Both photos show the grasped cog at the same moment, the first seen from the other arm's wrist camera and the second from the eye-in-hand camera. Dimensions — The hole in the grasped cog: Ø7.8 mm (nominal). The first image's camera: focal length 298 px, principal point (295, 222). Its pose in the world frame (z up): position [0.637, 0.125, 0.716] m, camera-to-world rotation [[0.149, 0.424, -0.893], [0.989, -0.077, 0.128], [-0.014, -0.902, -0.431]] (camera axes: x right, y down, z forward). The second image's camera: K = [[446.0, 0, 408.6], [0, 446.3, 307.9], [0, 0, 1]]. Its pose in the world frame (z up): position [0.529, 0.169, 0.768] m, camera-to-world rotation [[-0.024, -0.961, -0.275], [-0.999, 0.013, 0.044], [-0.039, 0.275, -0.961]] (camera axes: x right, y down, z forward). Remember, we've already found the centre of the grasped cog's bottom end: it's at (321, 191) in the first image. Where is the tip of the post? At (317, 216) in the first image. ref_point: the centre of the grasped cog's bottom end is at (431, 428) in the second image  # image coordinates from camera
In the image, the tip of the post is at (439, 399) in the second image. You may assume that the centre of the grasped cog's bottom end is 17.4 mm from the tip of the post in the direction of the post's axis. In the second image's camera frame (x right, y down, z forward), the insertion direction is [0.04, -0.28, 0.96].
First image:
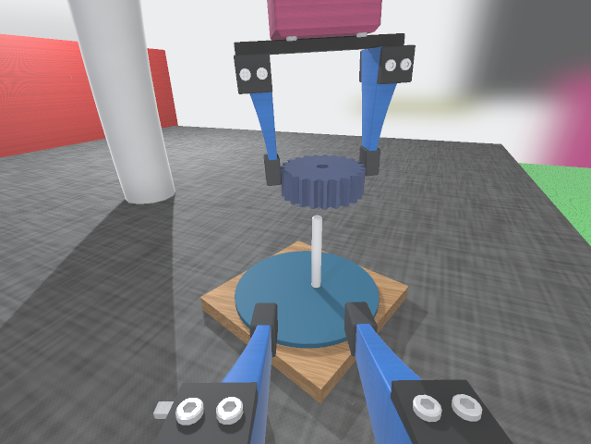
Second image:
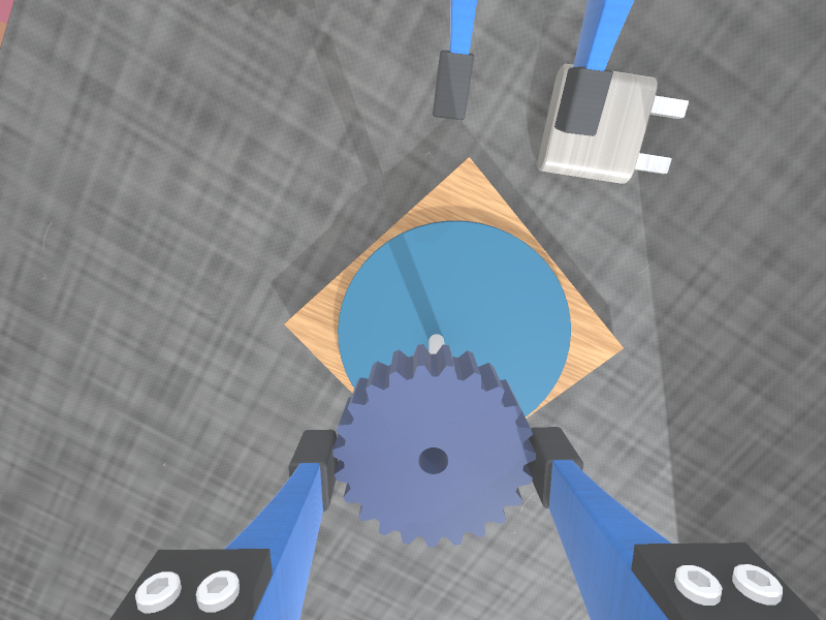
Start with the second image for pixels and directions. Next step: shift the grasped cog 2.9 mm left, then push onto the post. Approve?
Not yet. That move goes the wrong way. Tilt the grasped cog's back end 3° away from the camera, pivoting on its leading end. Move the grasped cog 2.9 mm right. Then push it straight on.
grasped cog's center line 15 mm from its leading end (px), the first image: (322, 169)
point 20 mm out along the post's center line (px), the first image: (317, 188)
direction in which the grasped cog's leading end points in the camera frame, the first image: [0.02, 0.88, 0.48]
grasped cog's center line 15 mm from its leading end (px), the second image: (433, 456)
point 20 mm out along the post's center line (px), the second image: (441, 431)
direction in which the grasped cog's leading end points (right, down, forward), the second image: [0.02, -0.23, 0.97]
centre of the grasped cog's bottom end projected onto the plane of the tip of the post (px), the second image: (431, 401)
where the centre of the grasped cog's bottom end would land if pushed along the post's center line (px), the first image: (321, 216)
